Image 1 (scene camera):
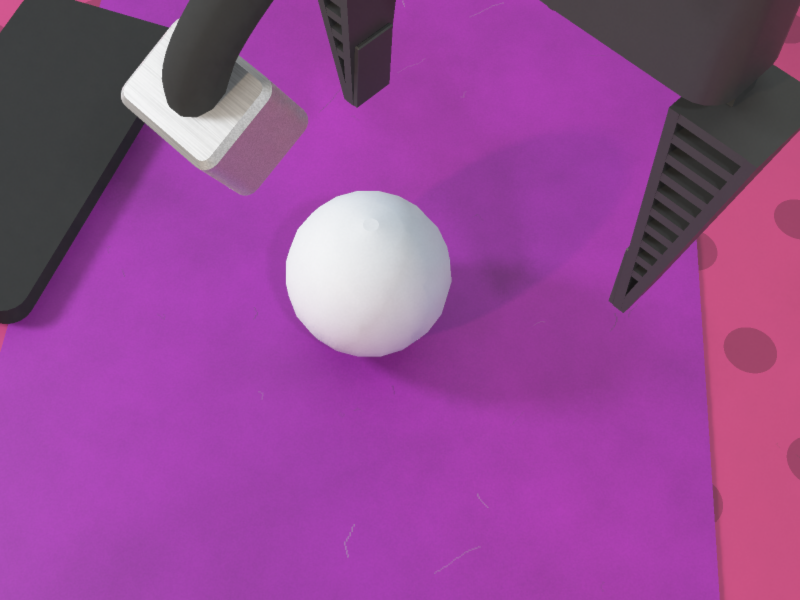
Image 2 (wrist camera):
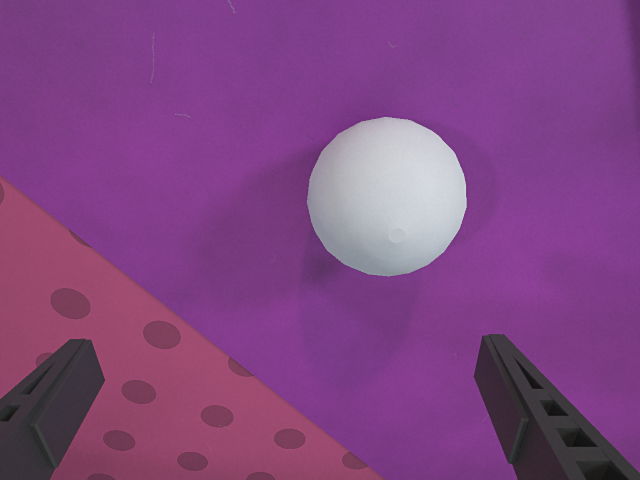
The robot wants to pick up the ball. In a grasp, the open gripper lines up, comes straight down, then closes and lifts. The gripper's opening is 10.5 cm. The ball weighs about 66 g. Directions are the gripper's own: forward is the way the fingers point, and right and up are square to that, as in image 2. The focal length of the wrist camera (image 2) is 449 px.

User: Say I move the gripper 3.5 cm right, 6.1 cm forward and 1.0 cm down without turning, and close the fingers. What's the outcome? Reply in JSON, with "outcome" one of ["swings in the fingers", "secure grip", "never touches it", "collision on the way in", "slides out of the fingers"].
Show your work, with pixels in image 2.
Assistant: Open fingertips: (256, 269) and (514, 266)
Their height above the table: 3.5 cm
Way in: clear.
The fingers overlap it by 1.5 cm from their tips.
They meet a corner or a slope.
That's too steep for friction to hold.
Answer: {"outcome": "slides out of the fingers"}
